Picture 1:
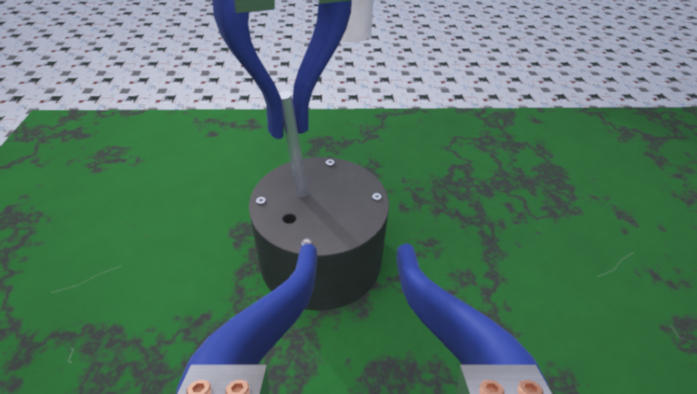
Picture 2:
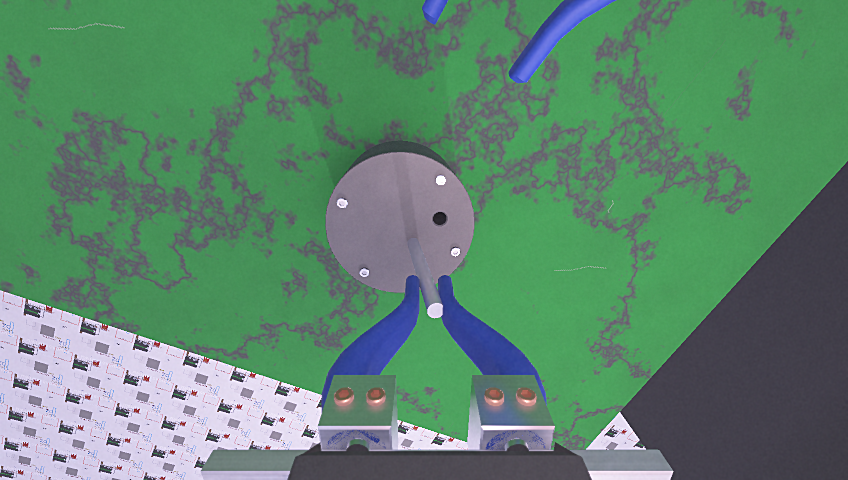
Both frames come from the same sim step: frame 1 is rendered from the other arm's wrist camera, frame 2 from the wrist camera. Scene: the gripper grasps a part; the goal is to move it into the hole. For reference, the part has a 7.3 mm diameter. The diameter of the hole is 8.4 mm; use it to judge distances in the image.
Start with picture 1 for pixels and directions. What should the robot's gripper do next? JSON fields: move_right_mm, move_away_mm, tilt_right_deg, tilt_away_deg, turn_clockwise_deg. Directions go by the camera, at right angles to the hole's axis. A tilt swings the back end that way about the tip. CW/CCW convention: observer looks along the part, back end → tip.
{"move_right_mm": -9.5, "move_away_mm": -20.0, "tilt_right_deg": 5, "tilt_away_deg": 2, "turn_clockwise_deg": 0}
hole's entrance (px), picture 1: [289, 218]
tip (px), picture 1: [302, 193]
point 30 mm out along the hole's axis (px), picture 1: [285, 182]
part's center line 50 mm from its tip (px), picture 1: [291, 132]
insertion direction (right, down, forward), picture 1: [-0.03, 0.72, 0.69]
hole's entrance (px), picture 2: [439, 218]
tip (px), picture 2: [413, 243]
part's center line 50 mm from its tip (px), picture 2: [426, 281]
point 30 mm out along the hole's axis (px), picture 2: [445, 236]
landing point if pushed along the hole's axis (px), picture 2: [413, 242]
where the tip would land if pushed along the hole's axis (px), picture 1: [302, 194]
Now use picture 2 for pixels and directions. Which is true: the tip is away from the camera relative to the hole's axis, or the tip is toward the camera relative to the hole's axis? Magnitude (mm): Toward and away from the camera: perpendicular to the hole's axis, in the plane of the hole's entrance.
away, 12 mm
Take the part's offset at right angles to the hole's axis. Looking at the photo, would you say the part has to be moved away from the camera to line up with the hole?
No
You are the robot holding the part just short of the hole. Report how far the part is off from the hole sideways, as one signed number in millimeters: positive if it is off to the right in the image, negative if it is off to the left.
-19 mm
